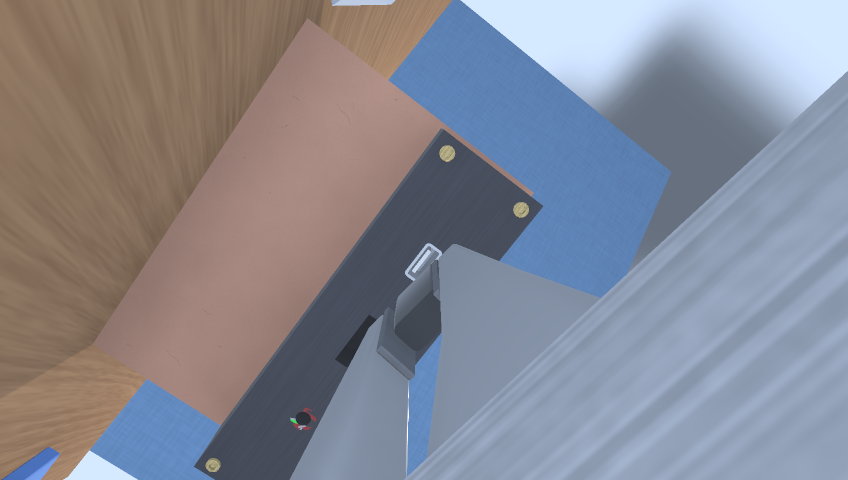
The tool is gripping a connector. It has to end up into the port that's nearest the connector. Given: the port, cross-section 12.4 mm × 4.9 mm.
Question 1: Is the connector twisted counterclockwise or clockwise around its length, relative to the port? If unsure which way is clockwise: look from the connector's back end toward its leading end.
Clockwise
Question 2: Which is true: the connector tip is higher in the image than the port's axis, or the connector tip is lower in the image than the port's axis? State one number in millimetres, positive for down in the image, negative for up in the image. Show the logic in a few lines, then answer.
Leading end at (425, 278), port at (423, 263)
Gap along the axis ≈ 21.5 mm
Pushed straight in, it lands at (425, 260)
Its miss has a component of 2.5 px up in the image
Scale that way ≈ 2.79 px/mm
Offset = 2.5 / 2.79 = 0.9 mm
Answer: -0.9
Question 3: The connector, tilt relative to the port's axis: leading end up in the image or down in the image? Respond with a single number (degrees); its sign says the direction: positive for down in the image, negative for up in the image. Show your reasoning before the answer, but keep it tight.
Leading end at (425, 278)
30 mm back along its center line: (426, 313)
If it were straight, that would be at (426, 313)
The difference has a component of 0.0 px down in the image
At about 3.75 px/mm, that's 0.0 / 3.75 = 0.0 mm
Its back end leans asin(0.0 / 30) = 0° that way
Answer: 0
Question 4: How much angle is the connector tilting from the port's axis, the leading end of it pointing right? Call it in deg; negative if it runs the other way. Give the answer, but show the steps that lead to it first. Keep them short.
Leading end at (425, 278)
30 mm back along its center line: (426, 313)
If it were straight, that would be at (426, 313)
The difference has a component of 0.0 px left
At about 3.97 px/mm, that's 0.0 / 3.97 = 0.0 mm
Its back end leans asin(0.0 / 30) = 0° that way
Answer: 0
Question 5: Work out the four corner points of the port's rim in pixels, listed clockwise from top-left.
(428, 245), (439, 253), (418, 281), (407, 273)
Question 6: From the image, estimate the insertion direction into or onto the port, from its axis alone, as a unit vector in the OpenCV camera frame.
[0.00, -0.22, 0.98]
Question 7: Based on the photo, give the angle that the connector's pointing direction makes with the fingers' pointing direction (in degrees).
0 deg
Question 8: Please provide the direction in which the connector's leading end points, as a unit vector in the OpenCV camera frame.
[0.00, -0.22, 0.98]
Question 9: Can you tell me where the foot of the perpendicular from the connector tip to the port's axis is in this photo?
(423, 281)
